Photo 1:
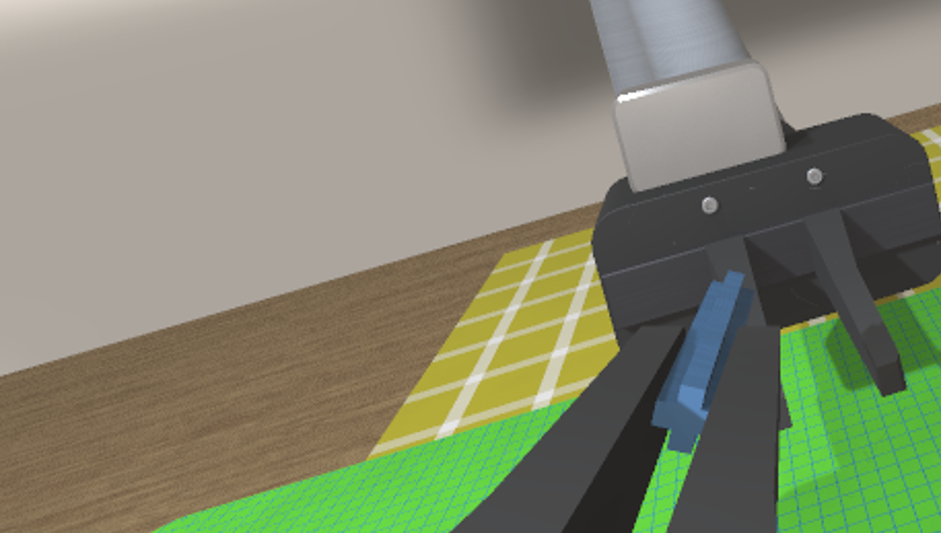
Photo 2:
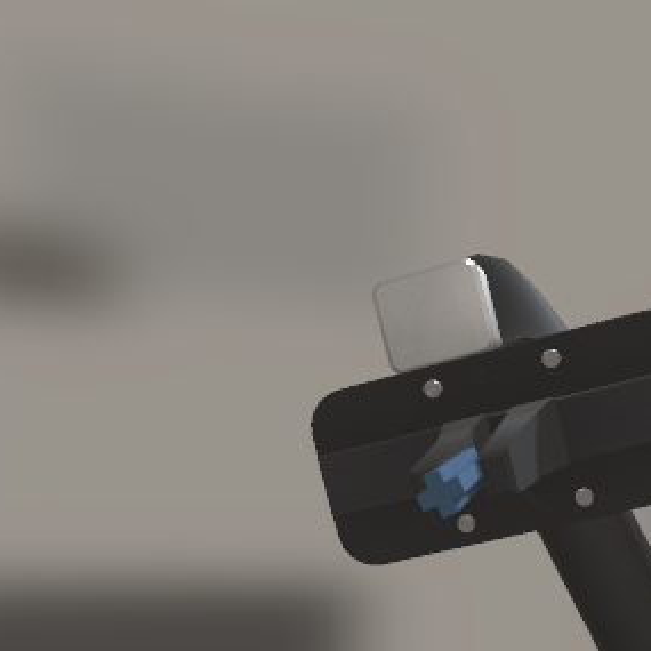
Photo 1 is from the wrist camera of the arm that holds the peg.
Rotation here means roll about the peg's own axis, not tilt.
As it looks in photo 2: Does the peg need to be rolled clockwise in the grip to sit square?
yes
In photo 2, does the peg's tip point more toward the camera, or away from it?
toward
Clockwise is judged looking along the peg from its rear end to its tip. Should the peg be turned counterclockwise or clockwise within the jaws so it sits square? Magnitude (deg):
counterclockwise, 13 degrees
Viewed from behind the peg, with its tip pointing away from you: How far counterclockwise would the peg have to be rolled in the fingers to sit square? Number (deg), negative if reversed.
13
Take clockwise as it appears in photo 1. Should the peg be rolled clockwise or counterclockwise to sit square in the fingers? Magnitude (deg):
counterclockwise, 13 degrees
